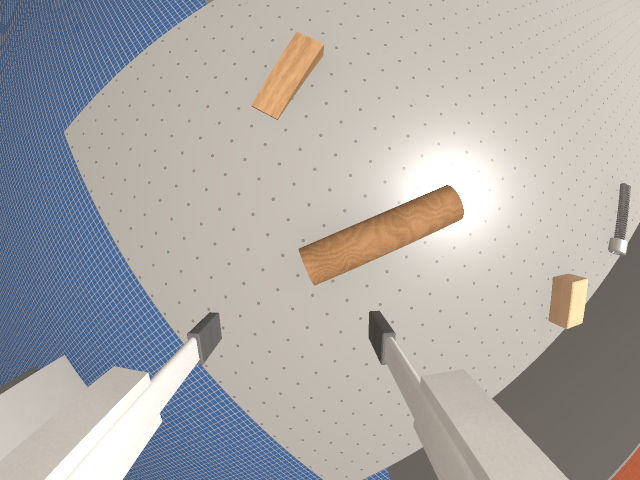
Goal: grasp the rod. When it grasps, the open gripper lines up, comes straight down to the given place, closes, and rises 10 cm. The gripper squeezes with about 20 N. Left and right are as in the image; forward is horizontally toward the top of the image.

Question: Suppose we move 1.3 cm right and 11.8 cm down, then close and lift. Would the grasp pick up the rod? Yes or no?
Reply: No
